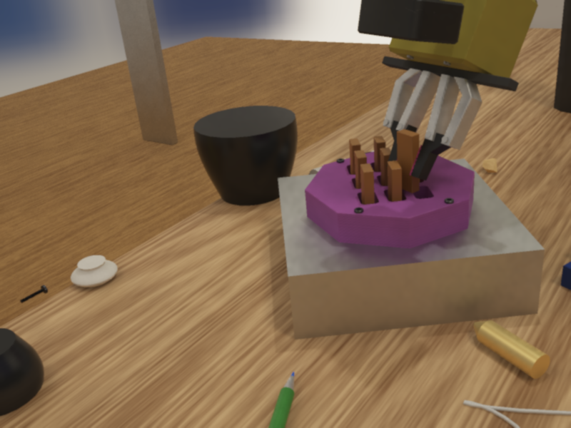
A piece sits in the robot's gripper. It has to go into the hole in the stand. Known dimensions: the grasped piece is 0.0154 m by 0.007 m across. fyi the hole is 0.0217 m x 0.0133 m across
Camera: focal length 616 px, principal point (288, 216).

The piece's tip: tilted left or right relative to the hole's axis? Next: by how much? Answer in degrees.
0.1 degrees right

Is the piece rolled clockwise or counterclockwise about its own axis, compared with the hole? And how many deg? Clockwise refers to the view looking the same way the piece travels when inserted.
31.0 degrees counterclockwise

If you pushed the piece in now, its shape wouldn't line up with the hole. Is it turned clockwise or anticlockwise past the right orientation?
It's turned anticlockwise past it.

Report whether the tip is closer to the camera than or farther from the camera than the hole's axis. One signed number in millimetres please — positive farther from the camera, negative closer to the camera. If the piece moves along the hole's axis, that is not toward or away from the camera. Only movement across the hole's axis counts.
2.2
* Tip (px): (408, 189)
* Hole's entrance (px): (421, 192)
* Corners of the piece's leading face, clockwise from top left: (397, 187), (404, 184), (419, 190), (412, 193)
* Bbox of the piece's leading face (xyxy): [397, 184, 419, 193]
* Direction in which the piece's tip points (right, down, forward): [0.09, 0.89, 0.44]
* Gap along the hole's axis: 1.5 mm
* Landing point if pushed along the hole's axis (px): (408, 191)
